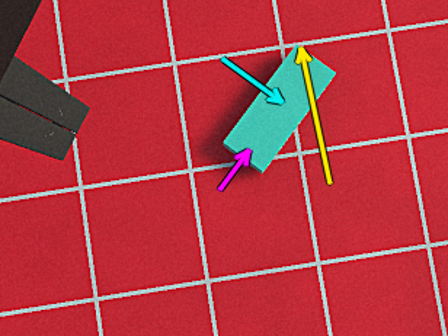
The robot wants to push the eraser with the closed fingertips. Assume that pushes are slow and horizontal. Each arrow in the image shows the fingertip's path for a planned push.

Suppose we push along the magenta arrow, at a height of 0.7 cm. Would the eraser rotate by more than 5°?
No
